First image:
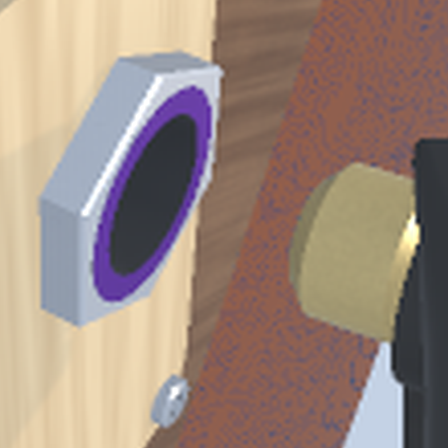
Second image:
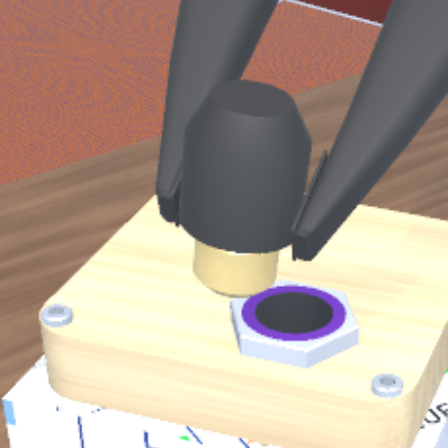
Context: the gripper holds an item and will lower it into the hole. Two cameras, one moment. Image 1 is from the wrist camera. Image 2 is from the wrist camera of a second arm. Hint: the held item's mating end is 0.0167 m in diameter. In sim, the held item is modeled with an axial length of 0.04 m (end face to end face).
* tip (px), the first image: (313, 232)
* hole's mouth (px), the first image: (154, 195)
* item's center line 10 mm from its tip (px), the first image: (402, 261)
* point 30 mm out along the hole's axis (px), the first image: (440, 317)
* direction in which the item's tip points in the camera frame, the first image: [-0.90, -0.24, 0.36]
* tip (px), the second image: (233, 282)
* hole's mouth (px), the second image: (294, 312)
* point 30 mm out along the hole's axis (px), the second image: (295, 185)
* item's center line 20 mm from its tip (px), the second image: (242, 194)
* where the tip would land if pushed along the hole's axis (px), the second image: (235, 333)
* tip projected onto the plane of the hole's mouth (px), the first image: (209, 188)
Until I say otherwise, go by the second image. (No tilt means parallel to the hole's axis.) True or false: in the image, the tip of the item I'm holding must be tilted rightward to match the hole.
True
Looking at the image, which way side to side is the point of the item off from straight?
Left
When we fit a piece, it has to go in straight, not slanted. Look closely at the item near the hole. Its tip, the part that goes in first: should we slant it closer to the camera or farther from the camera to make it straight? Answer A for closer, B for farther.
A
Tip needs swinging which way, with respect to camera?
Toward the camera.
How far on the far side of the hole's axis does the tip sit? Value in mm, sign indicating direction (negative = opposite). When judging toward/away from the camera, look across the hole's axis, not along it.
-8.4
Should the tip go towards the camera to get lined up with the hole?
no
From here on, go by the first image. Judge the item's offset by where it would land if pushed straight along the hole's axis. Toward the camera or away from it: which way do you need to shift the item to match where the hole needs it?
Toward
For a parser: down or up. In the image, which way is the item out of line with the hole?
up
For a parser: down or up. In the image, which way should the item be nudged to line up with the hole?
down
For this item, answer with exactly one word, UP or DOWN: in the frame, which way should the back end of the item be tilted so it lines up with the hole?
DOWN
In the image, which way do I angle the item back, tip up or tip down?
Tip up
